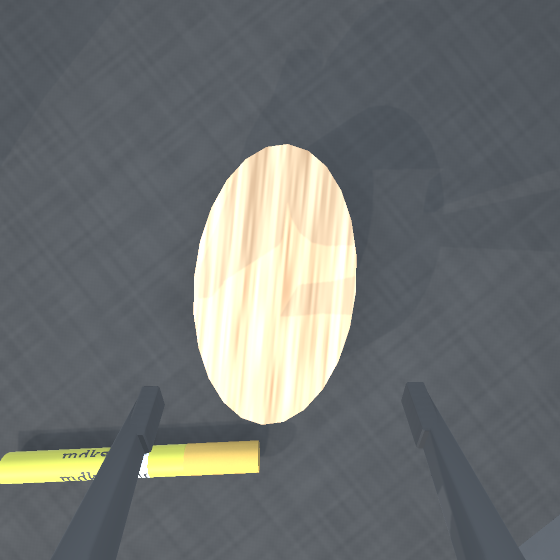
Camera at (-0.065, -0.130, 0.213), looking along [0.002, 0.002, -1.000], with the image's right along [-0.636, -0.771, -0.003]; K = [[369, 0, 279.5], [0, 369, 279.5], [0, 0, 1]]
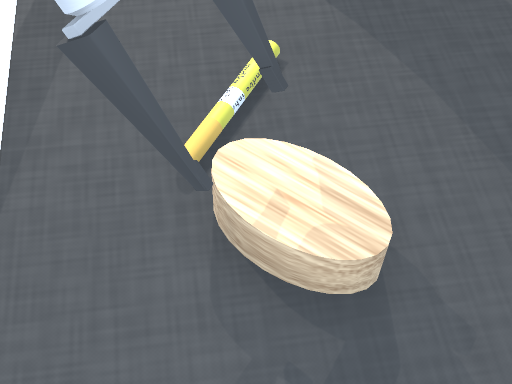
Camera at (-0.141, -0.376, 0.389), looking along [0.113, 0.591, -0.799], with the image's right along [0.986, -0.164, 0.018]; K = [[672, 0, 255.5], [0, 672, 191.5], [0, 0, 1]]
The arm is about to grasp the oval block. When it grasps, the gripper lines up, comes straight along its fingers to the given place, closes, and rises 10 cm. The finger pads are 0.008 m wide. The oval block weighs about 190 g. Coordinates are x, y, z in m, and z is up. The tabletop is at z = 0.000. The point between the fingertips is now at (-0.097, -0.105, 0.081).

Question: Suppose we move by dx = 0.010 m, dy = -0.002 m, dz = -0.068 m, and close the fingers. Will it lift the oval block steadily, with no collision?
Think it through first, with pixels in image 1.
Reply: Open fingertips: (194, 338) and (353, 336)
Their height above the table: 0.013 m
Way in: clear.
The fingers overlap it by 0.039 m from their tips.
Width at the pads: 0.068 m
Once gripped, the pads press on it about 15° from head-on.
Weight: about 190 g
Center of mass: (275, 283)
The pads can hold that.
Answer: Yes

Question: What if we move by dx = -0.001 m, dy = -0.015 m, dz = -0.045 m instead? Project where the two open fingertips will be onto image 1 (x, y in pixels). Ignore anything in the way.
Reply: (219, 347) and (398, 345)

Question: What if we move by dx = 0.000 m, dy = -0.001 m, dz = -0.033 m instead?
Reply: (188, 370) and (380, 367)
